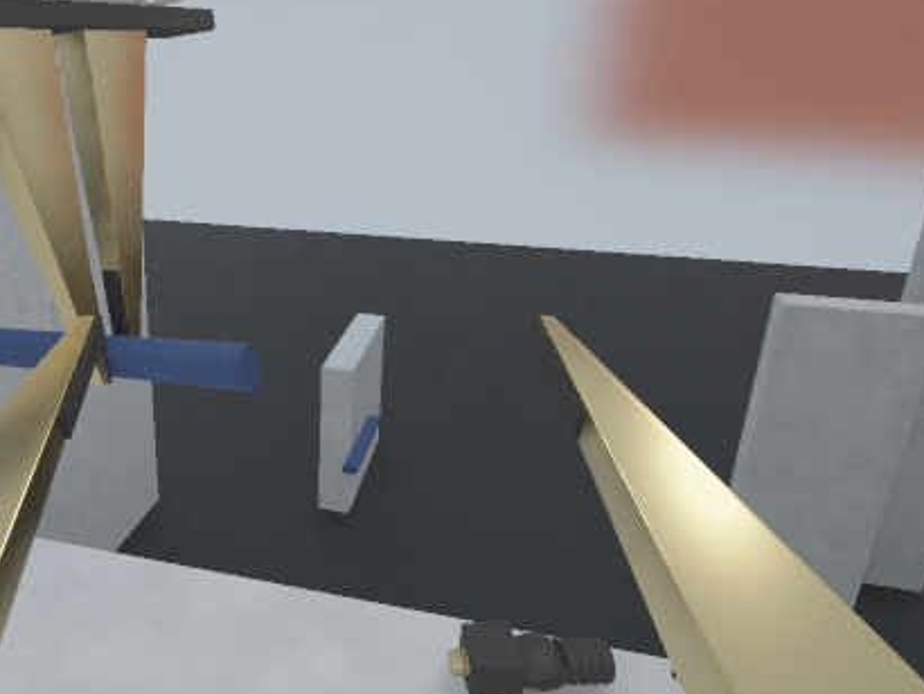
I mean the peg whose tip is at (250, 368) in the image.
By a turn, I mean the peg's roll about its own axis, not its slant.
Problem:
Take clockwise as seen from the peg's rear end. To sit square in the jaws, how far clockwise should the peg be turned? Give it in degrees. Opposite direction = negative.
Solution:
-15

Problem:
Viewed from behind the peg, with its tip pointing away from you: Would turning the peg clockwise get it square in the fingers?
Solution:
no

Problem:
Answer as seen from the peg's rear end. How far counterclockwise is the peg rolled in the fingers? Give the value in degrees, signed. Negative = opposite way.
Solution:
-15

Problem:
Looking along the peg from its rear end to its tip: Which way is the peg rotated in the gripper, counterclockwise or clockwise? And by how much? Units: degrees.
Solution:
15° clockwise
